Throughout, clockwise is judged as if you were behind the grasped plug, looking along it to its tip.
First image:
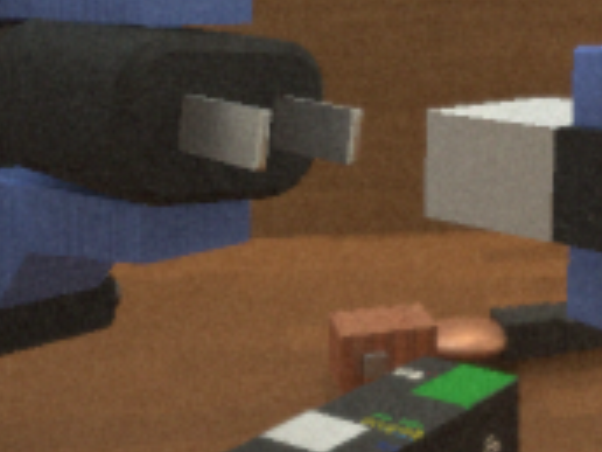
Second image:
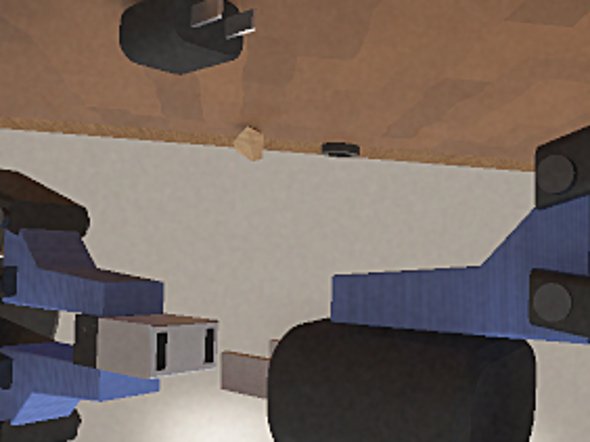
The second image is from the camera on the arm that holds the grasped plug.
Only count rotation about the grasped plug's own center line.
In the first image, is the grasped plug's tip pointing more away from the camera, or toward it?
toward

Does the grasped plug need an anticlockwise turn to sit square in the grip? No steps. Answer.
no
